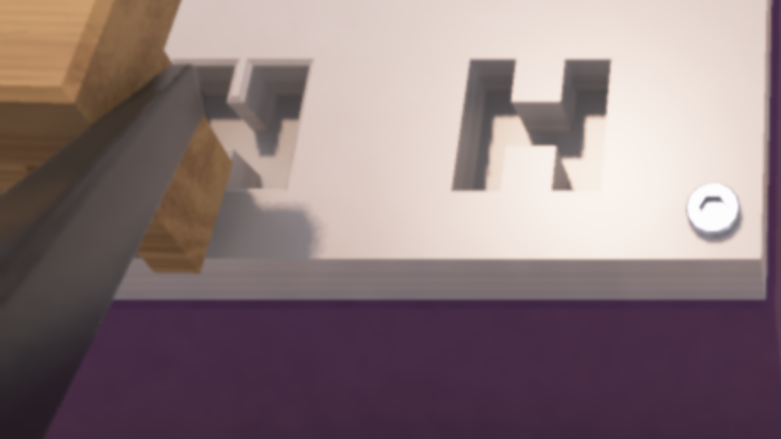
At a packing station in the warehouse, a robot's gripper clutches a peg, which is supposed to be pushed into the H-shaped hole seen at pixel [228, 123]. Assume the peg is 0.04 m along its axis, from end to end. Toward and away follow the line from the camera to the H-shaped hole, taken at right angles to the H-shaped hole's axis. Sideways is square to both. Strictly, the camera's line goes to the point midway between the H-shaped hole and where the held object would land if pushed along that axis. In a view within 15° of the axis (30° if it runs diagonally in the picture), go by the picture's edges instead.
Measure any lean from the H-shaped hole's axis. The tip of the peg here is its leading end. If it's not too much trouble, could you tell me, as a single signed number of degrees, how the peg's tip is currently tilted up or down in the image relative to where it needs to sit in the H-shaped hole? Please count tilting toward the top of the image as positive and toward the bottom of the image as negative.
-8.0°

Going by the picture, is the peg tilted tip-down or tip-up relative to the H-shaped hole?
tip-down

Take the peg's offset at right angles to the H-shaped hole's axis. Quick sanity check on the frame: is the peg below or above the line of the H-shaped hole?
Below

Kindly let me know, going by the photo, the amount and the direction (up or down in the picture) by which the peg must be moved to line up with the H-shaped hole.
Up, 13 mm

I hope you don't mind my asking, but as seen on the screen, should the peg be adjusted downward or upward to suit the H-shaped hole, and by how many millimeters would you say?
Upward, 13 mm
